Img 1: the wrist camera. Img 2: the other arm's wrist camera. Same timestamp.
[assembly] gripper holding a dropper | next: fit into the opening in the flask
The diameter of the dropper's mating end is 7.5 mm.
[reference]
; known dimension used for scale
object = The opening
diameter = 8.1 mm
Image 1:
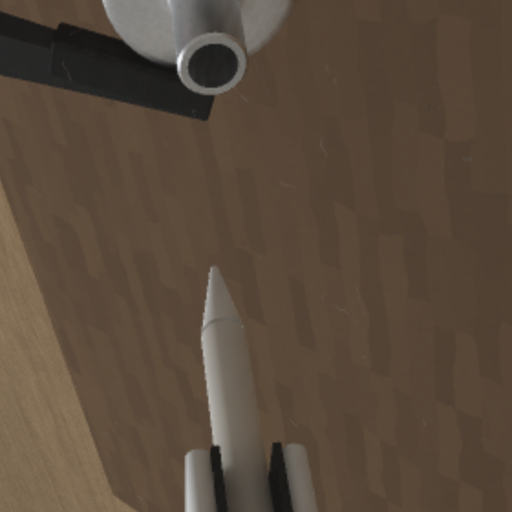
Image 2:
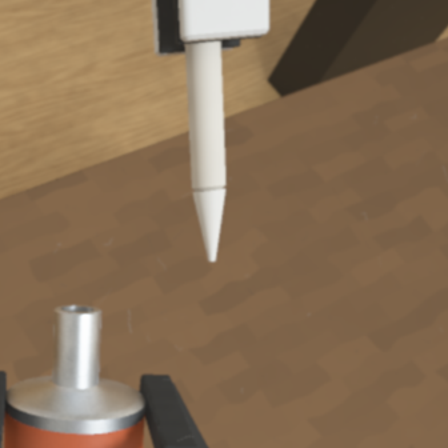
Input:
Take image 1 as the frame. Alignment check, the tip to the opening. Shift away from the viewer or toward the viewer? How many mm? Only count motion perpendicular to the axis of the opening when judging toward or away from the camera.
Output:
toward, 34 mm
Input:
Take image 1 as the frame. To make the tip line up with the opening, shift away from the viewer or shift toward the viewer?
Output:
toward
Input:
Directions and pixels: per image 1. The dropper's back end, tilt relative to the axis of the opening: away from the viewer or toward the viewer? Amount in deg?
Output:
toward, 7.9°
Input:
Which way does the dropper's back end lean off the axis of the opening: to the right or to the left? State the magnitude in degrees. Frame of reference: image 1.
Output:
right, 0.8°
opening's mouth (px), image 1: (213, 66)
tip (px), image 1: (214, 269)
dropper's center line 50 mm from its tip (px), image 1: (243, 482)
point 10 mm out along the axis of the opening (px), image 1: (218, 108)
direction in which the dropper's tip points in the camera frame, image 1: [-0.07, -0.79, 0.61]
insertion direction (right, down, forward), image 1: [-0.07, -0.86, 0.50]
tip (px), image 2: (211, 260)
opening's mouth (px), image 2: (77, 309)
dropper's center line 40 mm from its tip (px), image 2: (204, 89)
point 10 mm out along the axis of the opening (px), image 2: (79, 267)
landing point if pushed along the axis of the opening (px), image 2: (208, 306)
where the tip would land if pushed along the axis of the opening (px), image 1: (208, 223)
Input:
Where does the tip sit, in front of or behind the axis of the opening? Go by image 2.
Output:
behind
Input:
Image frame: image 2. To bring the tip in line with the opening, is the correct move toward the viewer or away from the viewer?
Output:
toward
